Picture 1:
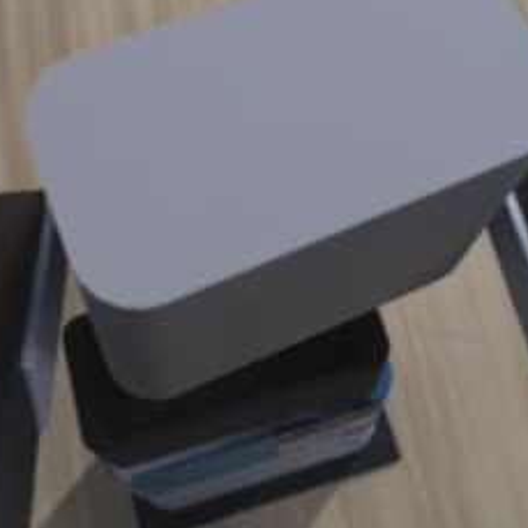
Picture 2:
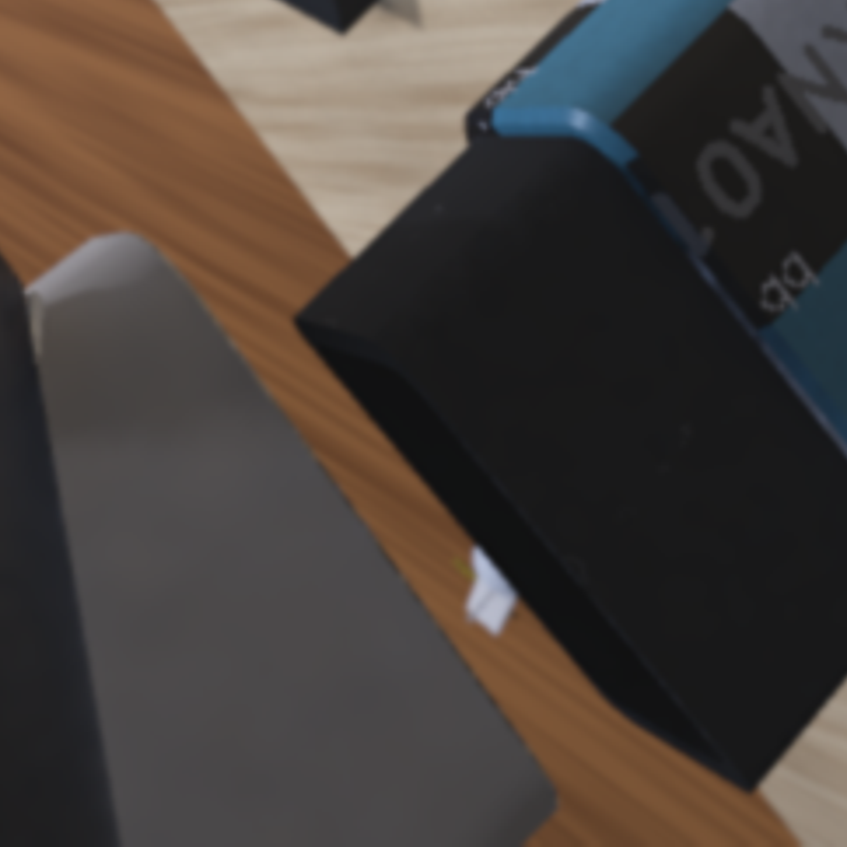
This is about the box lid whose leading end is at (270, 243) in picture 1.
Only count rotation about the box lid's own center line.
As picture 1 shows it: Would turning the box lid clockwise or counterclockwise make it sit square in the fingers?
clockwise
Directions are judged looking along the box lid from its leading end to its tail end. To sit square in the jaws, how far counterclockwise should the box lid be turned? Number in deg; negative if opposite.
19.2
